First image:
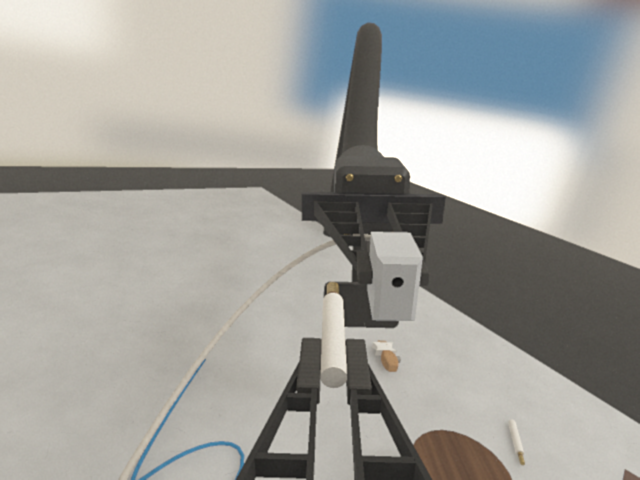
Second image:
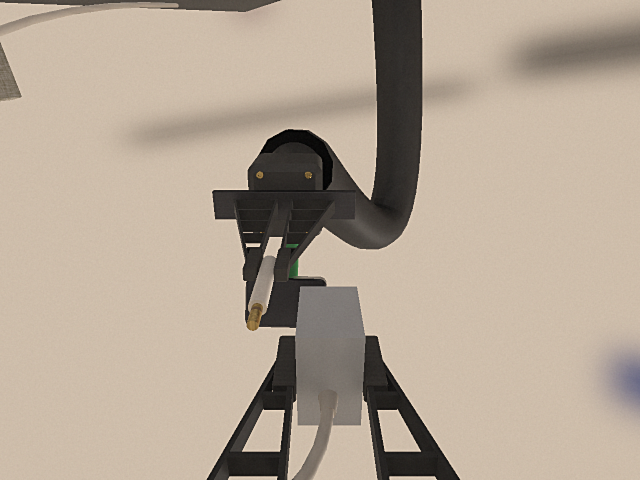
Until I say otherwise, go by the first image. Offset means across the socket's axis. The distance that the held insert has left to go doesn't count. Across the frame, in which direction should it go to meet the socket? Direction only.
right
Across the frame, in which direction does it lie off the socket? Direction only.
left
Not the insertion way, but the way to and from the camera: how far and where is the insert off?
6.2 mm too close to the camera
